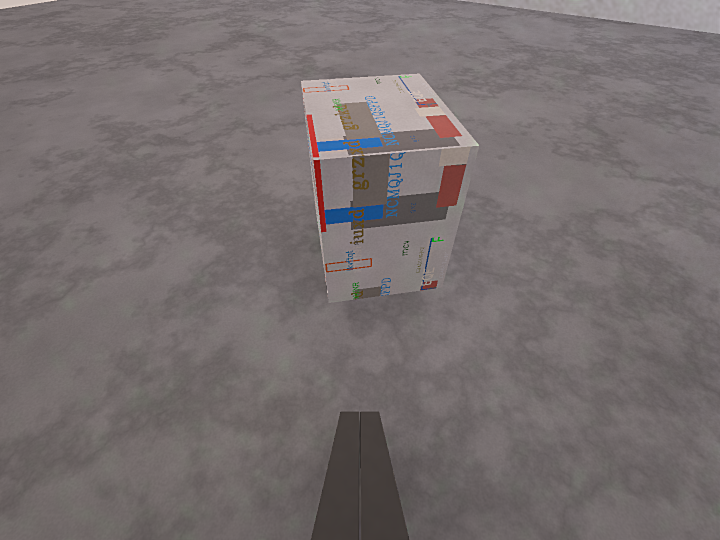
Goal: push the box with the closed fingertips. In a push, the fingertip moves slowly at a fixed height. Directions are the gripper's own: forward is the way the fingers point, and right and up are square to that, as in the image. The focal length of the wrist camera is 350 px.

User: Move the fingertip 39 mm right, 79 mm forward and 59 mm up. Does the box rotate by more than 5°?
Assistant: Yes.
